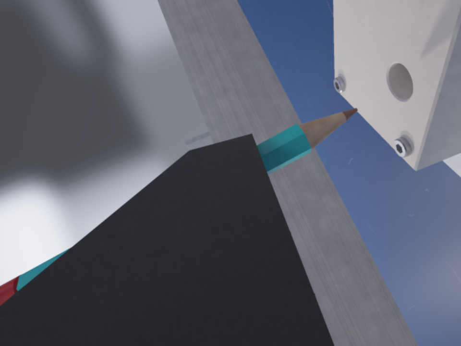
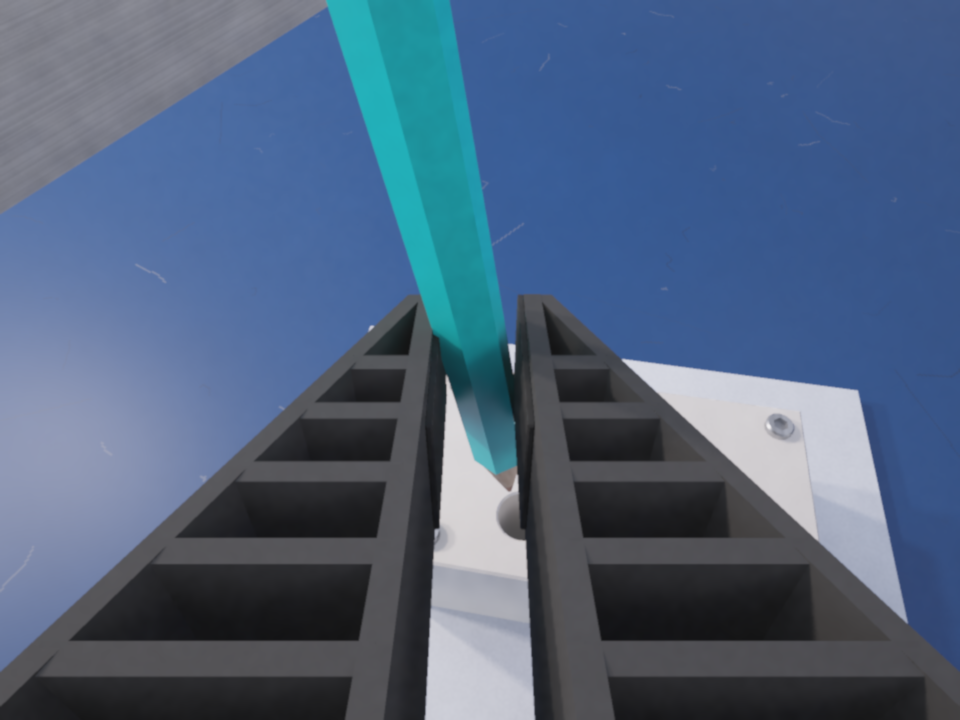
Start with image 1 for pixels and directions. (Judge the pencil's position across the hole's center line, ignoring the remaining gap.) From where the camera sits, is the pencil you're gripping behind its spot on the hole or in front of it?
Behind

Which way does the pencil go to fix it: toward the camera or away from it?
Toward the camera, 2 mm.

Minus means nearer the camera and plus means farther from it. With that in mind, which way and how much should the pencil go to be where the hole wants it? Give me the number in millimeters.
-2 mm

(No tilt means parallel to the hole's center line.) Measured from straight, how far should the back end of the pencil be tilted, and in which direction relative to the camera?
4°, toward the camera

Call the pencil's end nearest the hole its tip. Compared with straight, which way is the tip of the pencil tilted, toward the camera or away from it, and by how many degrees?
Toward the camera, 4°

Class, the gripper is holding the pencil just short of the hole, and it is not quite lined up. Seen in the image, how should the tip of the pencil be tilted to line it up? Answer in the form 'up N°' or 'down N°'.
down 6°

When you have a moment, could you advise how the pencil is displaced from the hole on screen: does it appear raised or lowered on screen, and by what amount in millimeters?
Lowered, 2 mm
